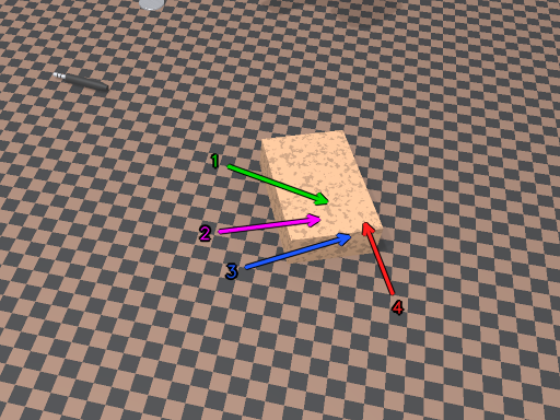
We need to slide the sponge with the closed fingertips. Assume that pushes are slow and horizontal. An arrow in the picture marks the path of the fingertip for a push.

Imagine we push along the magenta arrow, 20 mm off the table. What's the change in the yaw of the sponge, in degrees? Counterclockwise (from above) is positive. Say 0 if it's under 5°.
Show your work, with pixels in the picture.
The push goes from [220, 231] to [317, 219].
In the picture, it goes mostly right.
The center of mass is at [316, 193]. Projected to the push's height, it's at [317, 188].
The push's line passes below the center of mass.
Pushing right, below the center of mass, turns it counterclockwise.
Answer: 24
